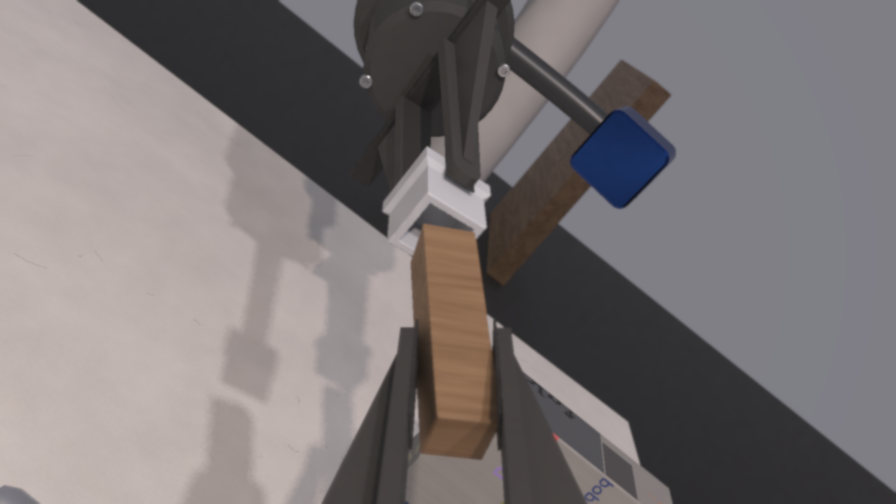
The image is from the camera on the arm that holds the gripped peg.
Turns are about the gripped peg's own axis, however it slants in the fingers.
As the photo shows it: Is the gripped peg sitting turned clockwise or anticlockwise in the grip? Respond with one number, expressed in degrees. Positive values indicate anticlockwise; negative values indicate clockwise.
-16
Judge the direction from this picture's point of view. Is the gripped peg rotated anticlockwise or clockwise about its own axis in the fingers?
clockwise
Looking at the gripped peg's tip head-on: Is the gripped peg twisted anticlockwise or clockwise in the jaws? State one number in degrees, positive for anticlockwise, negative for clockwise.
16
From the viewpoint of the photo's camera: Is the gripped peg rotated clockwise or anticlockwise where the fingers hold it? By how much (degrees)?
clockwise, 16°
